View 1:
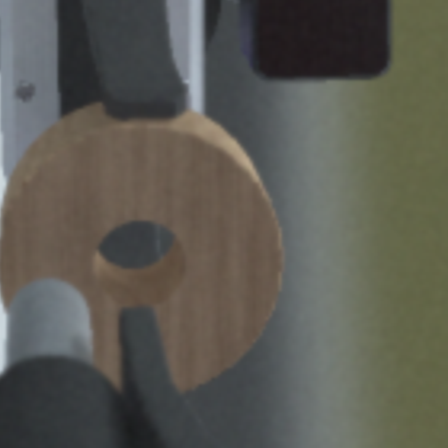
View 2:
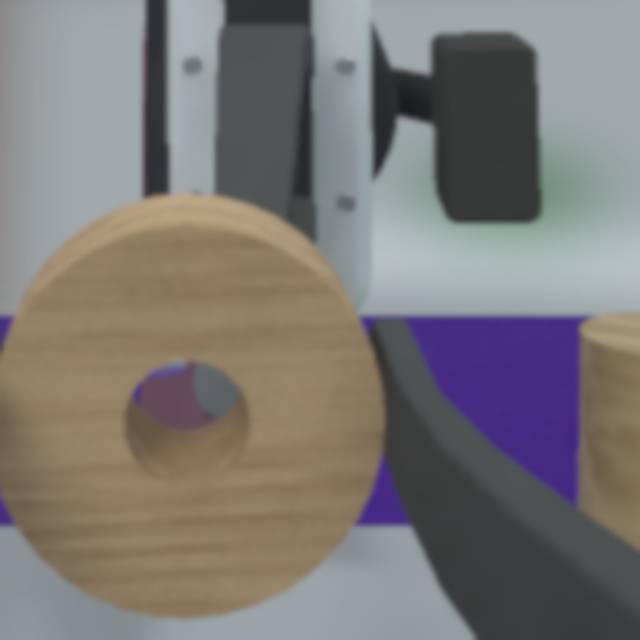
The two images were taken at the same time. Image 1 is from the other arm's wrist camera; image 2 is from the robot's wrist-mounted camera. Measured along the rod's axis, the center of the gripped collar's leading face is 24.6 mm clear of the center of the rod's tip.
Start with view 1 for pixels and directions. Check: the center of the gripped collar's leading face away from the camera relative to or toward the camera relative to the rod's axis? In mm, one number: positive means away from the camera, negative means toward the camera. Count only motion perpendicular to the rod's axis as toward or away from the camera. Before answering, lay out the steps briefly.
View 1: leading end at x=140, y=264, rod at x=47, y=319
View 2: leading end at x=186, y=373, rod at x=229, y=385
Let g be the gap along the axis, d the offset away from view 1's camera, and s the offset to the right in view 1
s ≈ 12.4 mm
In view 1 it looks 6.7 mm out along the axis: 0.39 g - 0.92 d + 0.1 s = 6.7
In view 2 it looks -0.5 mm out along the axis: 0.43 g + 0.03 d - 0.9 s = -0.5
Solving: g = 24.5 mm, d = 4.4 mm
Answer: 4.4

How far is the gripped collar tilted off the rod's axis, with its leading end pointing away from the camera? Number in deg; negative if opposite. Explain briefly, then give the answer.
Leading end at x=140, y=264
10 mm back along its center line: x=134, y=231
If it were straight, that would be at x=134, y=238
The difference has a component of 7.2 px toward the camera
At about 6.84 px/mm, that's 7.2 / 6.84 = 1.1 mm
Its rear end leans asin(1.1 / 10) = 6° that way, so its leading end points away from the camera
Answer: 6

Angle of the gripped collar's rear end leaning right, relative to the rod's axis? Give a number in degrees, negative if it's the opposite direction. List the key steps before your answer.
Leading end at x=140, y=264
10 mm back along its center line: x=134, y=231
If it were straight, that would be at x=134, y=238
The difference has a component of 1.1 px right
At about 6.85 px/mm, that's 1.1 / 6.85 = 0.2 mm
Its rear end leans asin(0.2 / 10) = 1° that way, so its leading end points left
Answer: 1

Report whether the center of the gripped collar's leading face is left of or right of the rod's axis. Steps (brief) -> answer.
Leading end at x=140, y=264, rod at x=47, y=319
Gap along the axis ≈ 24.6 mm
Pushed straight on, it lands at x=159, y=342
Its miss has a component of 107.1 px right
Scale that way ≈ 8.64 px/mm
Offset = 107.1 / 8.64 = 12.4 mm
Answer: right
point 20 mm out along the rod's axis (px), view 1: x=46, y=257
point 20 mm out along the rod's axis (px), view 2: x=218, y=467
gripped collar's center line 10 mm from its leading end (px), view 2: x=187, y=417
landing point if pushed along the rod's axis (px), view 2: x=205, y=287

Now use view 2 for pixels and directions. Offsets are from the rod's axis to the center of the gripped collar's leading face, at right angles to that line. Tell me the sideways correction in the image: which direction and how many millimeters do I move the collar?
Right, 5.3 mm
